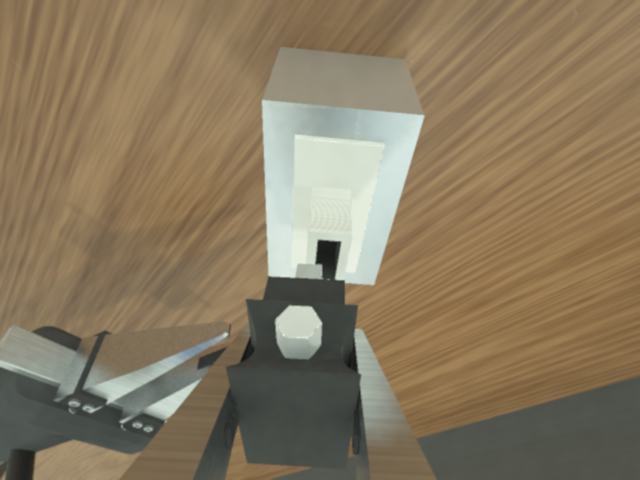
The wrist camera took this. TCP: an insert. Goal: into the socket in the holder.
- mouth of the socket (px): [326, 260]
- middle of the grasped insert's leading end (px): [309, 286]
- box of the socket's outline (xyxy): [313, 239, 341, 279]
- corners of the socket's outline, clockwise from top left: [317, 239], [341, 241], [335, 279], [313, 277]
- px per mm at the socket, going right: 2.5
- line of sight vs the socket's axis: 49 degrees
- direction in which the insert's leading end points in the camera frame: [0.04, -0.60, 0.80]
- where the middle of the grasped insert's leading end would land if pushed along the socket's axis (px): [311, 259]
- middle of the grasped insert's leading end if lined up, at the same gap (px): [325, 287]
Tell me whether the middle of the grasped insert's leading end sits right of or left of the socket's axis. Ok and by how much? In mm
left, 6.2 mm
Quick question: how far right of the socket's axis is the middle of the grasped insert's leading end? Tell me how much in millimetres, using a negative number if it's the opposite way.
-6.2
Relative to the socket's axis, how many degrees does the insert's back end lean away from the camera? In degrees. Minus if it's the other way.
-8
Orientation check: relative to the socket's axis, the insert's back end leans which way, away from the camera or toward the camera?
toward
